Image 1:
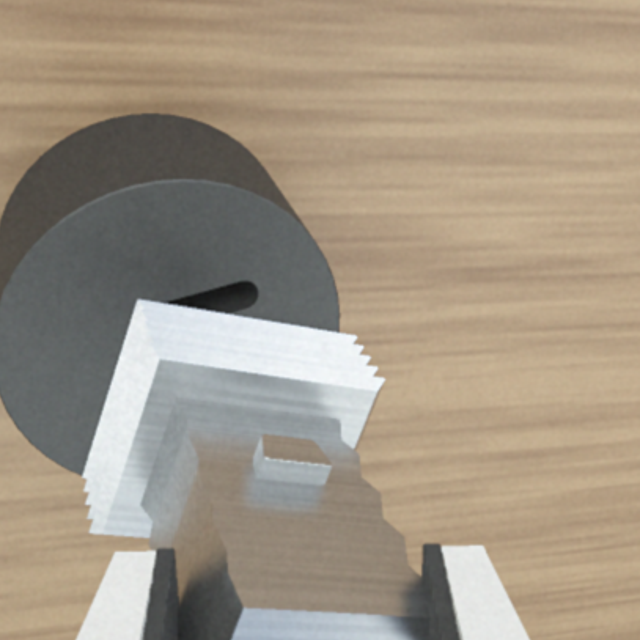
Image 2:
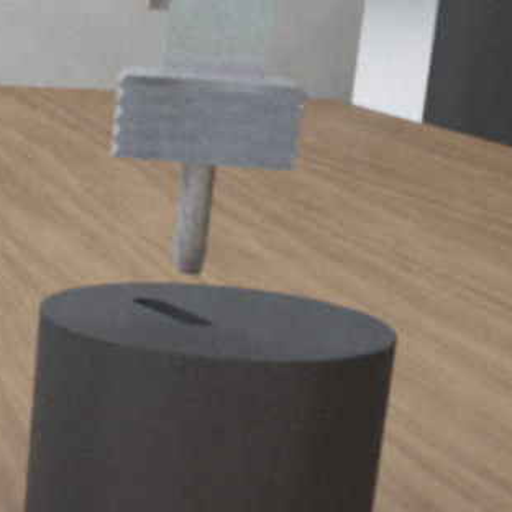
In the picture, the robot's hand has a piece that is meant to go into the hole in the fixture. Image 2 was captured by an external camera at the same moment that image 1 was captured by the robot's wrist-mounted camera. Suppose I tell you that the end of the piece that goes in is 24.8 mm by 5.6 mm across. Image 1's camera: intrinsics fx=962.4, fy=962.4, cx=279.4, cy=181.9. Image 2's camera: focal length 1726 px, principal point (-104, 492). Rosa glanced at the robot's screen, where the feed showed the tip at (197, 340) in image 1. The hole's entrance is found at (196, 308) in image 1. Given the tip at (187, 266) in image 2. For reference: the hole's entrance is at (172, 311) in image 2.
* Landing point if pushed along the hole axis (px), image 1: (189, 316)
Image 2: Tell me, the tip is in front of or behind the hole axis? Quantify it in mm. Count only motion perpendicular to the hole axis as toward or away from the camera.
0.8 mm in front
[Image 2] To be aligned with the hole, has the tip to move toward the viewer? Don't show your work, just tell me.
No
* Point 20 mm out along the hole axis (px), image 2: (182, 211)
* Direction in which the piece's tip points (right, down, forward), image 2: [-0.07, 0.96, 0.29]
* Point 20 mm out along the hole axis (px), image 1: (215, 360)
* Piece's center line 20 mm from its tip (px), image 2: (199, 164)
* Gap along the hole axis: 9.4 mm
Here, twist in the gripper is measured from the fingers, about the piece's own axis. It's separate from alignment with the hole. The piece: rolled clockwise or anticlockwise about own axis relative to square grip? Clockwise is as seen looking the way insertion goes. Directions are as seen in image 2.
Clockwise
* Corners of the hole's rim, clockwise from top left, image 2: (127, 298), (155, 297), (219, 324), (190, 325)
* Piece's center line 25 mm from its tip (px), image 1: (225, 417)
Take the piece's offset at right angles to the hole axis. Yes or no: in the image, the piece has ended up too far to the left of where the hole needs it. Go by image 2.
No
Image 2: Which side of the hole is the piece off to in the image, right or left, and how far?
Right, 2.1 mm
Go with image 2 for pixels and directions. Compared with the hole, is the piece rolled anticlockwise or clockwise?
Clockwise
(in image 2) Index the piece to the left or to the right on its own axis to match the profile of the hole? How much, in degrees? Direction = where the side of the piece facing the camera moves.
28.8° right
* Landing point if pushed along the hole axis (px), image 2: (182, 313)
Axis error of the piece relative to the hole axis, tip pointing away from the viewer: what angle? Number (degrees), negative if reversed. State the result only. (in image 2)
-1.3
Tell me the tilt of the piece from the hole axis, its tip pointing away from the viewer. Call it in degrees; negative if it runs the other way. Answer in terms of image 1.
-1.3
